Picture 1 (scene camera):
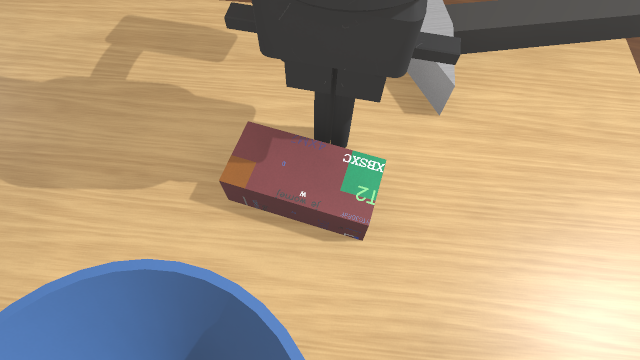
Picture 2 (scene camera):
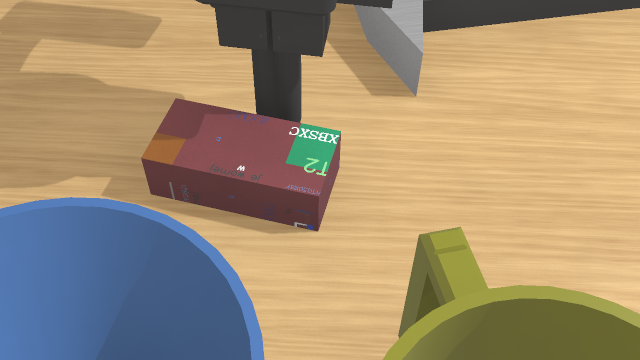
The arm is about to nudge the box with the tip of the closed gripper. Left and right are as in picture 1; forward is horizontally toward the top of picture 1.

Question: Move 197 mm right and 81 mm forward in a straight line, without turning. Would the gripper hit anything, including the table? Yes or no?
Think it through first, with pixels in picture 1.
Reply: Path of the gripper's tip: (331, 136) to (623, 38)
Height above the table: 5 mm to 5 mm
After 57 mm, a finger hits the hammer at (444, 80).
Answer: Yes
